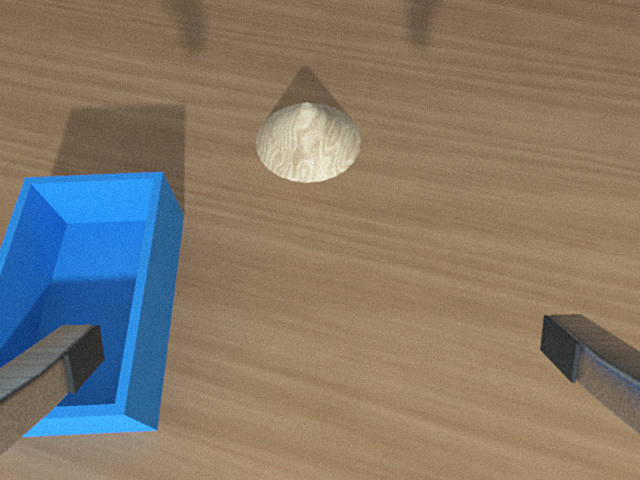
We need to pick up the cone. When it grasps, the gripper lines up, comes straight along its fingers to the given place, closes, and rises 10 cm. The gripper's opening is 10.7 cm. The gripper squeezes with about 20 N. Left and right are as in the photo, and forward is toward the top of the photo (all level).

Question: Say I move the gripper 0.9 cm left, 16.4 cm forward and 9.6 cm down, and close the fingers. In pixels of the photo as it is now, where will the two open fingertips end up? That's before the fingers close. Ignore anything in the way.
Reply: (218, 126) and (396, 122)

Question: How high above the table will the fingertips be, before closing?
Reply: 1.1 cm

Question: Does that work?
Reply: No
